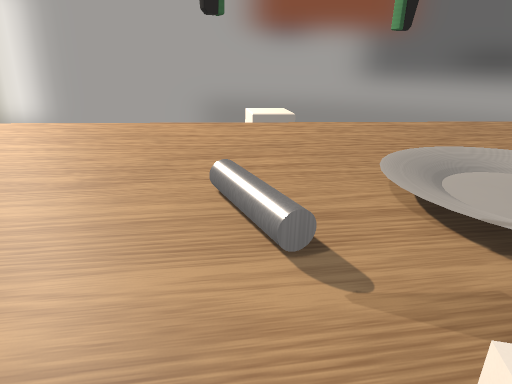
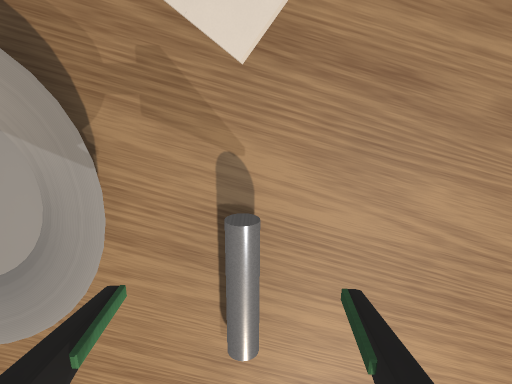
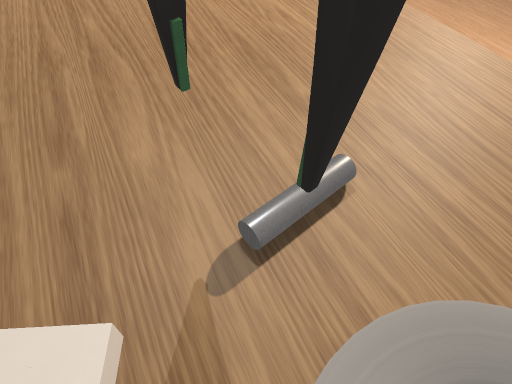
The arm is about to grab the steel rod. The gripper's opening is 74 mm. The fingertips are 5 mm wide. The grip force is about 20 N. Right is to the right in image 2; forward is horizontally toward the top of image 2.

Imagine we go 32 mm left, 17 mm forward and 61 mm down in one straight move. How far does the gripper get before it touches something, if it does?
All the way
